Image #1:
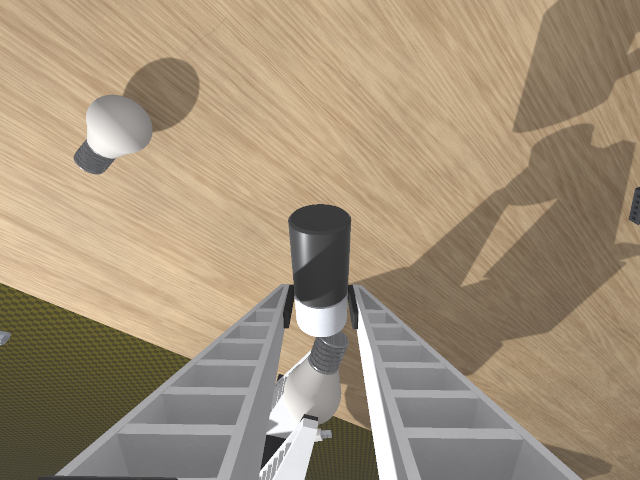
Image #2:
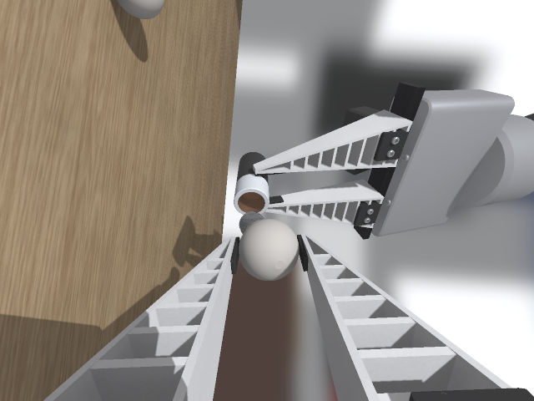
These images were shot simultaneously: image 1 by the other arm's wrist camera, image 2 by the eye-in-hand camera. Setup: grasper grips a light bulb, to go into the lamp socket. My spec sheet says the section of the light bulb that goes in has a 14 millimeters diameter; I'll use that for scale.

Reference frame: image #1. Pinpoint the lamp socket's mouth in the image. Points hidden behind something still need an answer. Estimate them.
(321, 317)
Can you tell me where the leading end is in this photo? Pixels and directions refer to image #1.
(333, 335)
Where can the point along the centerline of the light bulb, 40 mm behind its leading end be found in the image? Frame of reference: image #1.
(305, 409)
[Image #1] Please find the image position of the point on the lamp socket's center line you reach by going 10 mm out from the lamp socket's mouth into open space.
(321, 334)
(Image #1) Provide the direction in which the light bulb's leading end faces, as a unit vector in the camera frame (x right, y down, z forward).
[0.31, -0.92, -0.25]
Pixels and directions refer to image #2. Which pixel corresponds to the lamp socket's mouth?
(251, 203)
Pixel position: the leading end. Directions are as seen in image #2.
(251, 222)
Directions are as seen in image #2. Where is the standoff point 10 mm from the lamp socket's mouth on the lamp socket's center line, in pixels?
(250, 214)
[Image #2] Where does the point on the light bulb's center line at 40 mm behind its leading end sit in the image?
(277, 261)
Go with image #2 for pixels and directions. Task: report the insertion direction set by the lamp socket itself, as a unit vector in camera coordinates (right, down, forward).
[-0.02, -0.60, 0.80]
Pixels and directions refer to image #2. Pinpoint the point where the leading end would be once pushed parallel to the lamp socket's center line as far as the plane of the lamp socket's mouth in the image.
(251, 210)
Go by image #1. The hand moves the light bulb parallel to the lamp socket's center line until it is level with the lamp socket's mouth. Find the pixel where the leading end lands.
(334, 317)
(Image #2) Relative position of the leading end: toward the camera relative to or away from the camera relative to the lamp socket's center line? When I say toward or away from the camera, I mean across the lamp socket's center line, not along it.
Away
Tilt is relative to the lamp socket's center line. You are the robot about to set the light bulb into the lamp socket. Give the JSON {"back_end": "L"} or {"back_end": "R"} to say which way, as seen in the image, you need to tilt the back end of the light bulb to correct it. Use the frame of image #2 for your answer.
{"back_end": "L"}
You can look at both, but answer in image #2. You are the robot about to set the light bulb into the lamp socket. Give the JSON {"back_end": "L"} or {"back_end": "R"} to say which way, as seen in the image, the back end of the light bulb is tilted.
{"back_end": "R"}
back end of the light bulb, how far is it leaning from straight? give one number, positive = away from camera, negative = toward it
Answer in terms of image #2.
-20.1°
